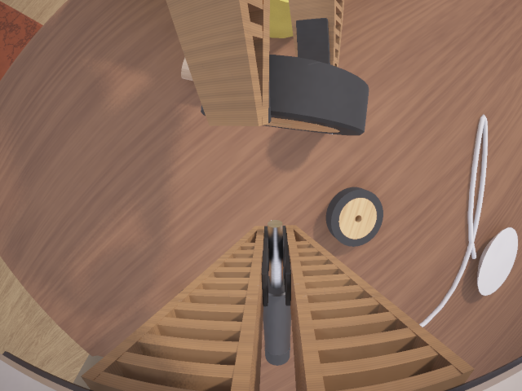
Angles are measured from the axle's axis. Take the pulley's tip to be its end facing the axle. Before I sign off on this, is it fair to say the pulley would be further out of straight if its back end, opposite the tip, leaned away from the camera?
Yes

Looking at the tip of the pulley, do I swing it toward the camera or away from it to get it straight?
Away

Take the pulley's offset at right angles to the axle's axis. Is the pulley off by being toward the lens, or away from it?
Toward the lens, 1.8 mm.

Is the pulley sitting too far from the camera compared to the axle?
No

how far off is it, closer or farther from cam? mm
closer, 1.8 mm

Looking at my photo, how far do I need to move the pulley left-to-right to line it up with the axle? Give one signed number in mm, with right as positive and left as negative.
-3.1 mm

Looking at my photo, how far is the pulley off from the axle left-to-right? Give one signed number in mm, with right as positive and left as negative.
+3.1 mm

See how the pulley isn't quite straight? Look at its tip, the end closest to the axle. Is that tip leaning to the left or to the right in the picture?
Left
